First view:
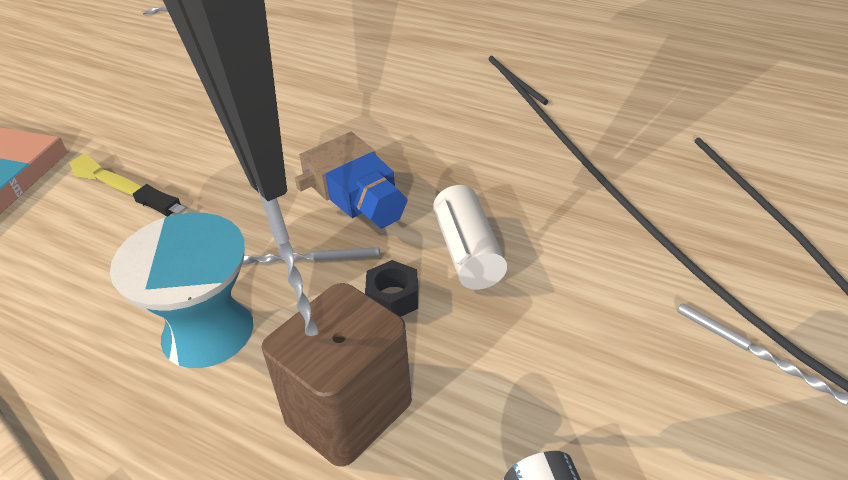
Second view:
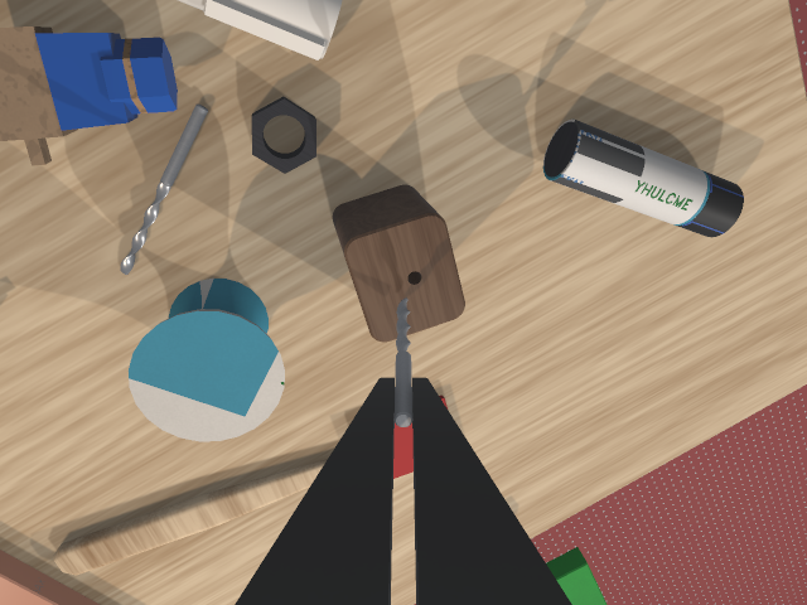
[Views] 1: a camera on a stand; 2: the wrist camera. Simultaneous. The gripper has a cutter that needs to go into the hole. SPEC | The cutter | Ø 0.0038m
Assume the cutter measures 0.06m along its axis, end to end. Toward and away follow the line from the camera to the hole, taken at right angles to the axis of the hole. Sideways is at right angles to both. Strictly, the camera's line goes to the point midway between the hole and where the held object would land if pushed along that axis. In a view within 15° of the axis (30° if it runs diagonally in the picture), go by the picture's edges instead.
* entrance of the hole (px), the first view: (339, 337)
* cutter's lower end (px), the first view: (312, 333)
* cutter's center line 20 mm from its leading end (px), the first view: (295, 279)
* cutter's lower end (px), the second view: (403, 302)
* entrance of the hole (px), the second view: (414, 278)
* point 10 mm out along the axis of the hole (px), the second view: (422, 290)
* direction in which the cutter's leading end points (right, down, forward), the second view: [0.00, -0.40, 0.92]
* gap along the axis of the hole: 3 mm
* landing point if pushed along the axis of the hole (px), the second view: (401, 299)
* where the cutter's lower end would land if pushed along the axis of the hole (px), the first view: (313, 339)
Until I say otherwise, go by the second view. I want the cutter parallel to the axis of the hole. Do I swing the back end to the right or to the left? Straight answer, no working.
right
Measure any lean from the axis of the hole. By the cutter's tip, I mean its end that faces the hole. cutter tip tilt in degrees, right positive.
10
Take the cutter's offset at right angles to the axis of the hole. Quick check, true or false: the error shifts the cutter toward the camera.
False
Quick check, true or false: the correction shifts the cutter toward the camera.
True
